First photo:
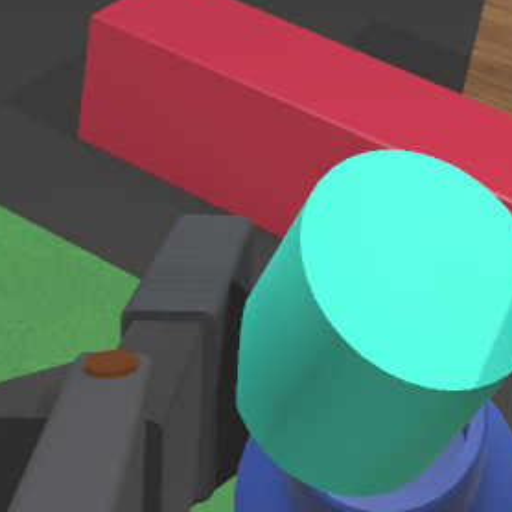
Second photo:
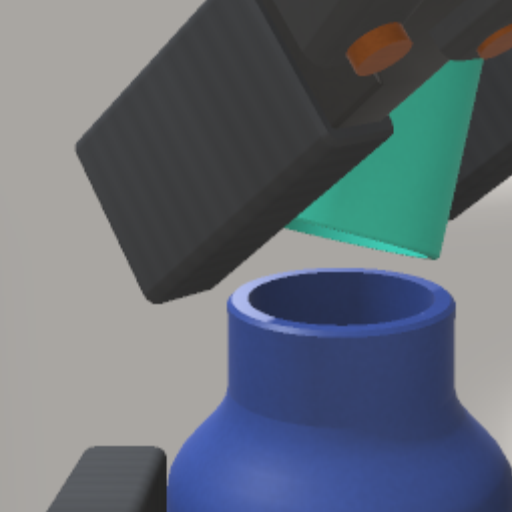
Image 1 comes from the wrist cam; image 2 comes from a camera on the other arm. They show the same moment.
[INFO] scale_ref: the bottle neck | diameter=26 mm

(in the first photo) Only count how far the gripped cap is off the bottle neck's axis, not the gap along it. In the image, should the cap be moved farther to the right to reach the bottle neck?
Yes
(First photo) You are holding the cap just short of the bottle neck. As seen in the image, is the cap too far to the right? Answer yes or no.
No
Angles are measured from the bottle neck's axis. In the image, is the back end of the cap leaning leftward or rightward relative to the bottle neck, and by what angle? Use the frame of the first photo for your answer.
Rightward, 21°
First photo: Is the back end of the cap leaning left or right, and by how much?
Right, 21°
